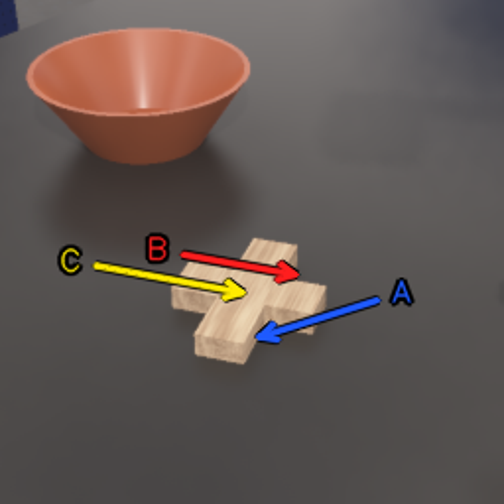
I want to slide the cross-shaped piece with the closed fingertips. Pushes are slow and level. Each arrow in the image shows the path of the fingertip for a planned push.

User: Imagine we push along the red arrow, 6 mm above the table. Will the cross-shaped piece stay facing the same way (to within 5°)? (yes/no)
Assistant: no

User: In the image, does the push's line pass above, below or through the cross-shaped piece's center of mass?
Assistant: Above it

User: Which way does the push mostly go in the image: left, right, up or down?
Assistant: right
